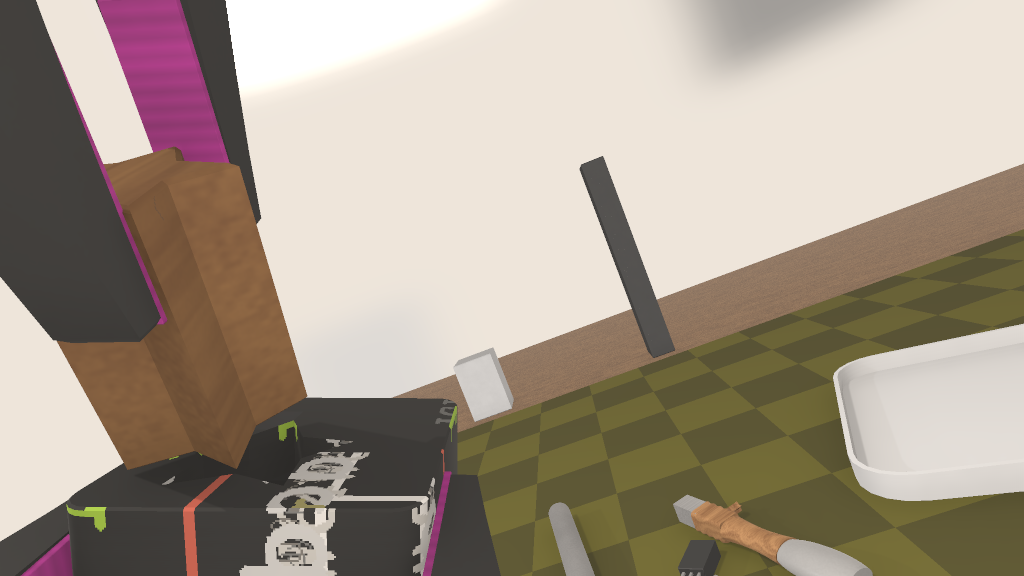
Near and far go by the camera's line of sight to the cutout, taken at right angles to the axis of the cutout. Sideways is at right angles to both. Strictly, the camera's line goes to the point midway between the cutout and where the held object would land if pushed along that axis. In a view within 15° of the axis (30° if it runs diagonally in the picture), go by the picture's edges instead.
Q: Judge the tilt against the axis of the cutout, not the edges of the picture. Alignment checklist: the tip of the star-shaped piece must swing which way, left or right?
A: left
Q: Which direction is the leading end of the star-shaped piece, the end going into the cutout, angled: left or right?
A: right
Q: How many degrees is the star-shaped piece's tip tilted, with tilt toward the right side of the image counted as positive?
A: 13.0°
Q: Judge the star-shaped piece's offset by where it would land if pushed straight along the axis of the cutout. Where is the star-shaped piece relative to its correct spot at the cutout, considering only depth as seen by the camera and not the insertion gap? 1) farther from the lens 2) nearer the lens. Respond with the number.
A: 1
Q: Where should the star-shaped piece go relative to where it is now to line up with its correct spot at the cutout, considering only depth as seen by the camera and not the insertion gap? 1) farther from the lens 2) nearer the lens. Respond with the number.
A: 2
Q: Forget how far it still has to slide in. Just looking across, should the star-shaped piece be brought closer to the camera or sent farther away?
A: closer
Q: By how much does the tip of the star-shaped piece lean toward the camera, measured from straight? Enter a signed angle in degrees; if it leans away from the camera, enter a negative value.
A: -20.5°
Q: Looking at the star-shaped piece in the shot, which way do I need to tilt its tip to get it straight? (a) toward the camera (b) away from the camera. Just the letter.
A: a
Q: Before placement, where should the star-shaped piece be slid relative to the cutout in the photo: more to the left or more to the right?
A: It should be slid more to the right.
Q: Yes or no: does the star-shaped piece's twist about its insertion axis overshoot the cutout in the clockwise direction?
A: Yes
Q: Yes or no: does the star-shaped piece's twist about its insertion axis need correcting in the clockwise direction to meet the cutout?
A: No
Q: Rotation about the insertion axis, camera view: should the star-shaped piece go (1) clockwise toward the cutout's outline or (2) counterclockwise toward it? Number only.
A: 2
